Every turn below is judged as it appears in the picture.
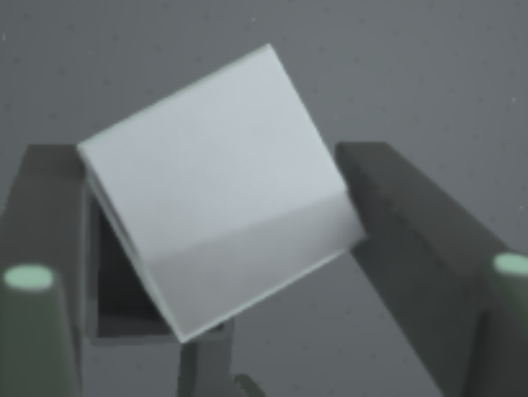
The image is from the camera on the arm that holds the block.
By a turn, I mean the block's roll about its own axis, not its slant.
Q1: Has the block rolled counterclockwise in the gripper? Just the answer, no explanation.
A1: Yes
